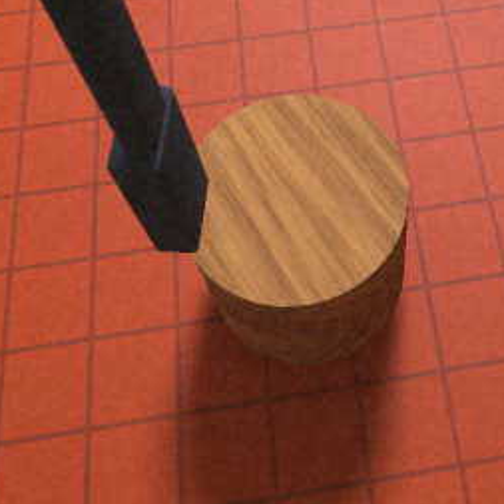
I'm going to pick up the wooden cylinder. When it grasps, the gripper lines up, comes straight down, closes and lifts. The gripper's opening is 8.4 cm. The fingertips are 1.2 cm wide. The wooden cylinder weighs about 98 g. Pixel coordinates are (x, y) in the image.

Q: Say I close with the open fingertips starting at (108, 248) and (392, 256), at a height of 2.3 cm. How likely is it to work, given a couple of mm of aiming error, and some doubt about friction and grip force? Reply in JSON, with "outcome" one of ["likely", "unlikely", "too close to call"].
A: {"outcome": "unlikely"}
